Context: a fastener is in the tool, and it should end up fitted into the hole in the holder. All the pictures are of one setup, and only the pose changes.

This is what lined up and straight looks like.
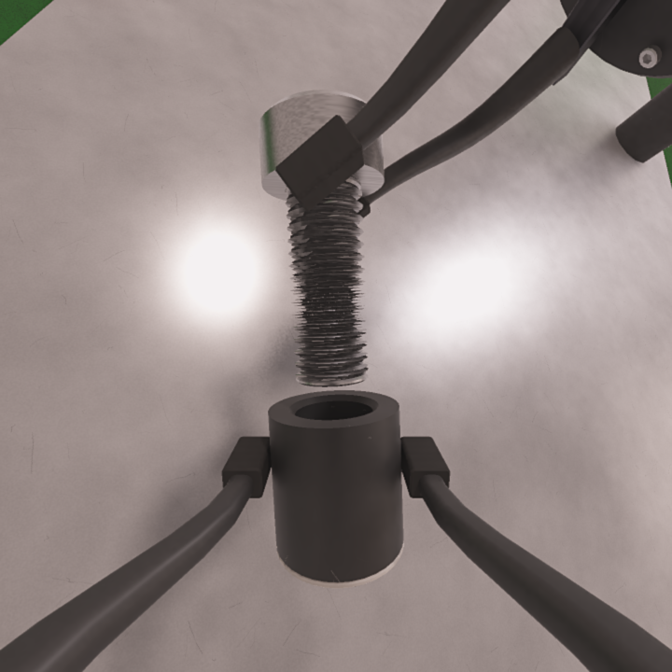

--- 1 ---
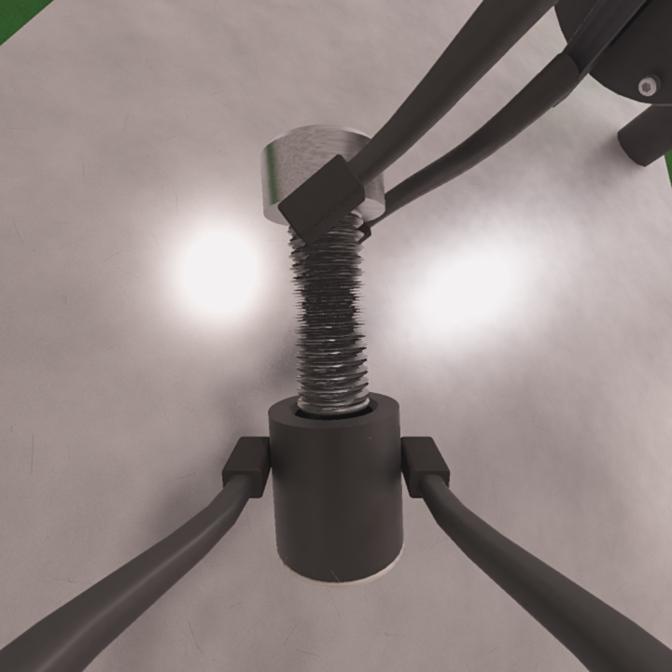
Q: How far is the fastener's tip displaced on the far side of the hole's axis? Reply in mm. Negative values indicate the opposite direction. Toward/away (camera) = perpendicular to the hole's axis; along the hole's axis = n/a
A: 0
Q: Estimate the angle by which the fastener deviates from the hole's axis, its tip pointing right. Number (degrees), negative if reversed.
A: 0
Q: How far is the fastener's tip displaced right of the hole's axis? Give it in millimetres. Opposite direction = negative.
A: 0
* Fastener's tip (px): (333, 405)
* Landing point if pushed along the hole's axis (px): (333, 405)
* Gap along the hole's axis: 0 mm
